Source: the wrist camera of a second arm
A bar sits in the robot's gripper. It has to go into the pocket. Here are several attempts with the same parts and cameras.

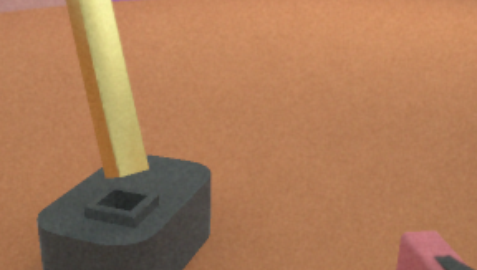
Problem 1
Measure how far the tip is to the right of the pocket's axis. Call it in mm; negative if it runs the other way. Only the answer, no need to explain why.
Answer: +2
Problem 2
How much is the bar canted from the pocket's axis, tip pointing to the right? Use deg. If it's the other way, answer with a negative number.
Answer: +10.5
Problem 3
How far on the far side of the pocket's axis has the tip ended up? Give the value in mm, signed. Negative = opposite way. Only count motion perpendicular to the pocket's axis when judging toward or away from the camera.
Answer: -1
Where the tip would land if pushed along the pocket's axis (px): (128, 201)

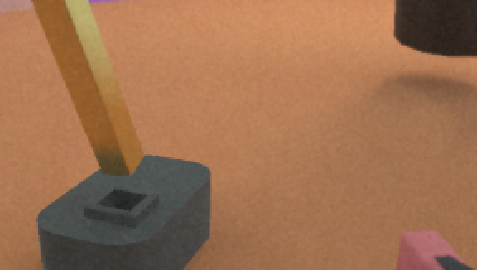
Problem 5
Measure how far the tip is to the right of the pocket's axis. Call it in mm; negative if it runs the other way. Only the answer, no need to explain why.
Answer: +1
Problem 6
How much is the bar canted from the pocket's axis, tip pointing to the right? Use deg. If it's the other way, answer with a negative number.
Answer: +16.1
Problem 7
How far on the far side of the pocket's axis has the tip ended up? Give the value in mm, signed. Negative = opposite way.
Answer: +2
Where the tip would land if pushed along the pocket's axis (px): (125, 197)

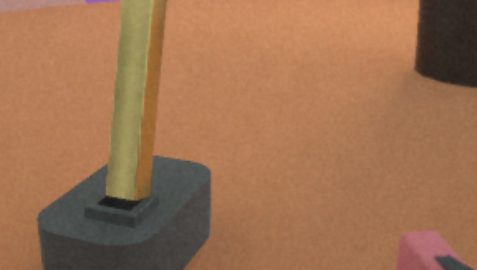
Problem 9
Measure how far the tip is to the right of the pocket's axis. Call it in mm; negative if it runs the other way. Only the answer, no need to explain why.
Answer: +2
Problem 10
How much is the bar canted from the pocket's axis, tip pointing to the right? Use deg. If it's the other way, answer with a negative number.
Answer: -6.9
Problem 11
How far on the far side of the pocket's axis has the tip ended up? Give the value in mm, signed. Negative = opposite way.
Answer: 0
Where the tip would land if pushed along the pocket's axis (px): (128, 200)

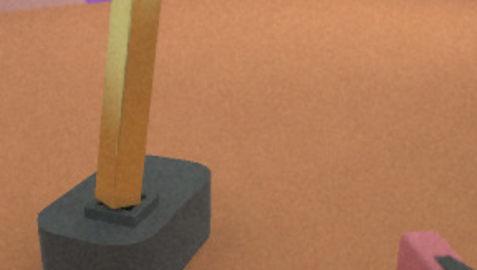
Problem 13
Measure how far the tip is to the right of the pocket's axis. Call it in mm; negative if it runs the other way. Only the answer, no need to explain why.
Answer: -1
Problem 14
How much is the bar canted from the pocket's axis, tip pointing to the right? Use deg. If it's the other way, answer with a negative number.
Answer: -7.3
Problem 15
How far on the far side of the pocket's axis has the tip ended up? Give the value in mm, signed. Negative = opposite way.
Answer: -2
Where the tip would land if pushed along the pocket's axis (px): (117, 203)

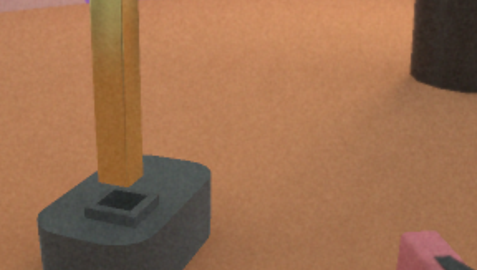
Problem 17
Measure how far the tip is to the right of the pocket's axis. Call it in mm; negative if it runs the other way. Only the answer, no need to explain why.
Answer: 0
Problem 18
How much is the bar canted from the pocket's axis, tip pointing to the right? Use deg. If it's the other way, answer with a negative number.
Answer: 0.0
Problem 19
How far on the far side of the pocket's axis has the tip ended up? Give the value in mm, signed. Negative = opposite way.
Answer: 0
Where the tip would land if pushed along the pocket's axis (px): (122, 199)

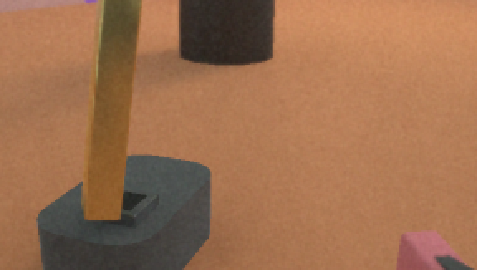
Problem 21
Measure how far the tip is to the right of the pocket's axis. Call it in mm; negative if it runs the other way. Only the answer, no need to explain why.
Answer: -6
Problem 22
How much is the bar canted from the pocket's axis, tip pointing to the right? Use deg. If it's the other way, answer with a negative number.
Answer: -7.4
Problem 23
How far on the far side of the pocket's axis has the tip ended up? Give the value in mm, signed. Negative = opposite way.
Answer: -10
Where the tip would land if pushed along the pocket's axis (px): (100, 215)

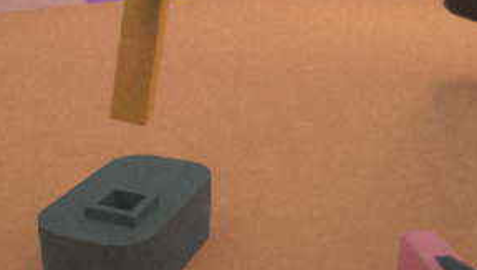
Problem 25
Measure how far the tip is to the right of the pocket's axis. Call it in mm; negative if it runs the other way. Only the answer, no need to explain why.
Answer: +4
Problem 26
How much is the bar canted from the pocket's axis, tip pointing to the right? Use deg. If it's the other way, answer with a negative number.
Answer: -8.2
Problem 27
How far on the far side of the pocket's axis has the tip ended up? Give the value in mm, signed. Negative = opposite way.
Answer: -2
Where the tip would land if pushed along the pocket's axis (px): (135, 201)

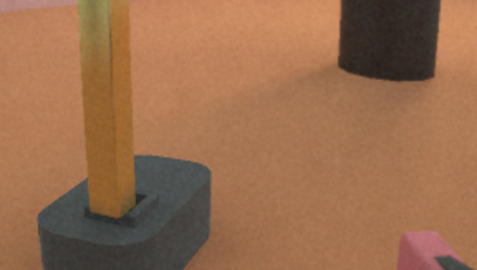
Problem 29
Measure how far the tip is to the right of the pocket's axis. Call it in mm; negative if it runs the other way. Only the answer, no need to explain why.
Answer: -3
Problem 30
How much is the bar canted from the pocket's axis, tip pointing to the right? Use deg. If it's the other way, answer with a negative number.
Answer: 0.0
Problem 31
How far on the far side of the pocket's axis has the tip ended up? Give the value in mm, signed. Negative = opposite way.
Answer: -6
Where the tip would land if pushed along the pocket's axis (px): (113, 208)
